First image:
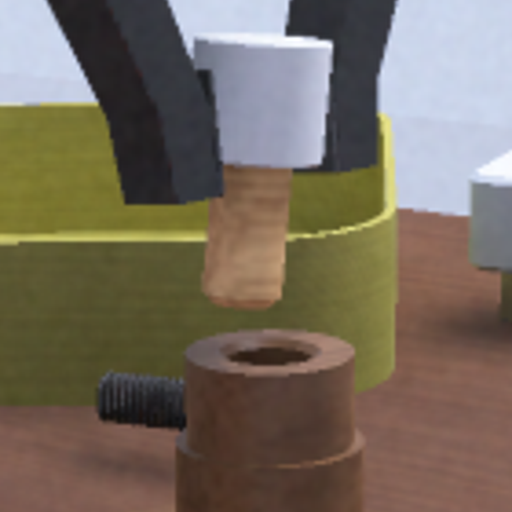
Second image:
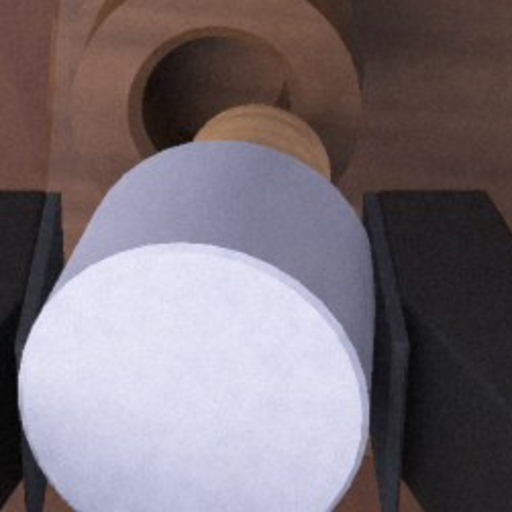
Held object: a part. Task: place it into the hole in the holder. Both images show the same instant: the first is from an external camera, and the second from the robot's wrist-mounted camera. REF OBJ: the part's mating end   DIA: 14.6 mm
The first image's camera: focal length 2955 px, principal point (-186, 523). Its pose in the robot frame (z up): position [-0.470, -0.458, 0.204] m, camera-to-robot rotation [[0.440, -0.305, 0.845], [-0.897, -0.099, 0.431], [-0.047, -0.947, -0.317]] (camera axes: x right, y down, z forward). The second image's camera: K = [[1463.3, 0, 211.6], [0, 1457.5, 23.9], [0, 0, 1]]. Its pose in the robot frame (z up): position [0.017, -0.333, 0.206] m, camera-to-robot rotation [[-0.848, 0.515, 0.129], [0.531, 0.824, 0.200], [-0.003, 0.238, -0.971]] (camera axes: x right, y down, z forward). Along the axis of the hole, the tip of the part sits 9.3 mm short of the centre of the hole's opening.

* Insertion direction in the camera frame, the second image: [0.00, -0.24, 0.97]
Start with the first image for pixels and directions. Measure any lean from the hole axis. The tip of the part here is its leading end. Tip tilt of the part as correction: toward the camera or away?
As correction, the tip should be tilted 6° away from the camera.
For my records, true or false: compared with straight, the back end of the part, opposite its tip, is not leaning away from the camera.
False
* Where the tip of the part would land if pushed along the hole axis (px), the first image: (241, 352)
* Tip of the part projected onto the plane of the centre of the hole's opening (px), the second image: (257, 137)
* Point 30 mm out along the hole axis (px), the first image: (269, 193)
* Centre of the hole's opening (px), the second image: (216, 112)
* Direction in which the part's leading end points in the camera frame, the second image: [0.13, -0.26, 0.96]
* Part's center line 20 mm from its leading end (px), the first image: (249, 196)
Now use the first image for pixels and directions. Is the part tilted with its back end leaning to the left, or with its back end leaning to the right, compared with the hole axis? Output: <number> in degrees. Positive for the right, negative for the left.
5
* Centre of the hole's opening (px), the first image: (269, 351)
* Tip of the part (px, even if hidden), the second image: (259, 165)
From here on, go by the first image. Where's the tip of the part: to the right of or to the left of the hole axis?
Left
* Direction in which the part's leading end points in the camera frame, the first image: [-0.05, 0.97, 0.23]
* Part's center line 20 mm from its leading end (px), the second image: (237, 245)
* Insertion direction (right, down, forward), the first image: [0.05, 0.95, 0.32]
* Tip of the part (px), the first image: (240, 304)
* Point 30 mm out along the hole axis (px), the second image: (215, 213)
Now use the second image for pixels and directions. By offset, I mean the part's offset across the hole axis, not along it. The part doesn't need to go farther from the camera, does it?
No, it doesn't.
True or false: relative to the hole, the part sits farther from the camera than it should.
True
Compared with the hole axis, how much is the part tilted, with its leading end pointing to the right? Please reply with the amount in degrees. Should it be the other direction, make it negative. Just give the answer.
7
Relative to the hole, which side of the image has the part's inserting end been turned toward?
Right
